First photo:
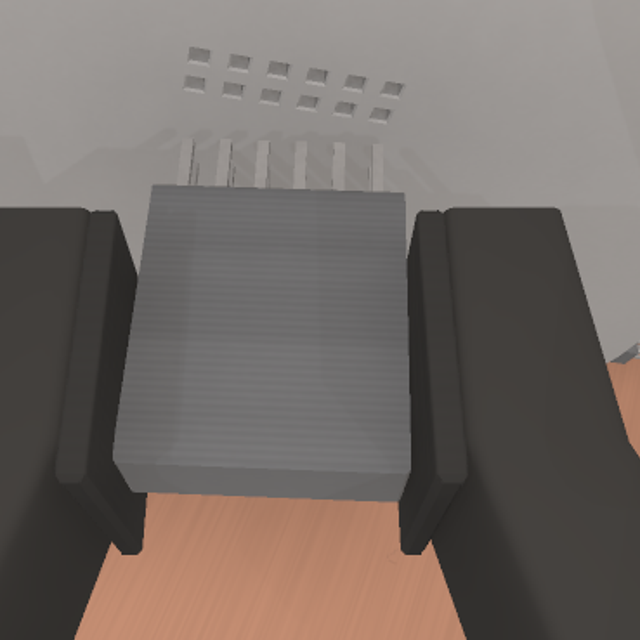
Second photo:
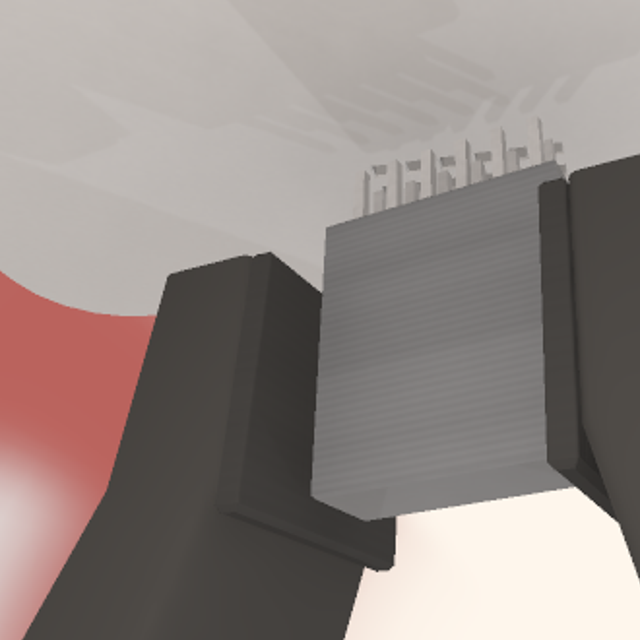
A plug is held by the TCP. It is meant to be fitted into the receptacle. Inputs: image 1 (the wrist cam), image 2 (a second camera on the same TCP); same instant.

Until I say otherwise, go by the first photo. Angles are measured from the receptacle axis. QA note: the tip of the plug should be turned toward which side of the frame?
Left
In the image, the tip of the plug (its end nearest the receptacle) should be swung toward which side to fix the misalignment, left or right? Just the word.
left
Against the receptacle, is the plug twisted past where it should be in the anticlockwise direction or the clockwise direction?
anticlockwise
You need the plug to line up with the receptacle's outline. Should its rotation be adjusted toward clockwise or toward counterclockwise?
It should be adjusted toward clockwise.
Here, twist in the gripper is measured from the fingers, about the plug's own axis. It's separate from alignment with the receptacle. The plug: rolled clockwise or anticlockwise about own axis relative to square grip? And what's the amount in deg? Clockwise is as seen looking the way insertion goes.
0°
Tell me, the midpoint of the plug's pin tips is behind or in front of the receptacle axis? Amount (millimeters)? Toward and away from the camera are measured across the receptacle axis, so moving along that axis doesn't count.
Behind, 6 mm
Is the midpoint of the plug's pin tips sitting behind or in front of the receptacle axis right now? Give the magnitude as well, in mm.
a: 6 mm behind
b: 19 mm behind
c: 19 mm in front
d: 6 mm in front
a
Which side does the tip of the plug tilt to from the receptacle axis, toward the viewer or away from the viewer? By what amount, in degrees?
0°
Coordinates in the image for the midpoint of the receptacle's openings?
[294, 87]
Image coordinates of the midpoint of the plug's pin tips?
[283, 156]
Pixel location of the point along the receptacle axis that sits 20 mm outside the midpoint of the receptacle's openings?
[290, 279]
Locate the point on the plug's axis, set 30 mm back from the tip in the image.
[264, 460]
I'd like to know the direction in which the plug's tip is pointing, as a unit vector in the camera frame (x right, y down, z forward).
[0.04, -0.88, 0.47]
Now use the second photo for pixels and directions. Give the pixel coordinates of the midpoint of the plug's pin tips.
[453, 159]
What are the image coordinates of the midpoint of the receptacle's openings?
[469, 171]
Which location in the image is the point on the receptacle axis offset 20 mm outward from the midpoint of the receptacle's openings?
[470, 349]
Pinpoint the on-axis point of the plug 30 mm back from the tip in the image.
[461, 467]
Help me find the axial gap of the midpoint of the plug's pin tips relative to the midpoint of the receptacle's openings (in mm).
3 mm
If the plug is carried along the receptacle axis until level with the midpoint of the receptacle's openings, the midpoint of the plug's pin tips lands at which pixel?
[453, 133]
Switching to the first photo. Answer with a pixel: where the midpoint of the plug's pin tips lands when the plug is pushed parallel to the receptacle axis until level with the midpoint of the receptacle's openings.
[283, 131]
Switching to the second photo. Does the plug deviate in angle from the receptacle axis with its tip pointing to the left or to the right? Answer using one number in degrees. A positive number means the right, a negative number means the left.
-2
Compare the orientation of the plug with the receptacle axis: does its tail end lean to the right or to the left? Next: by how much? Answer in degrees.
Right, 2°
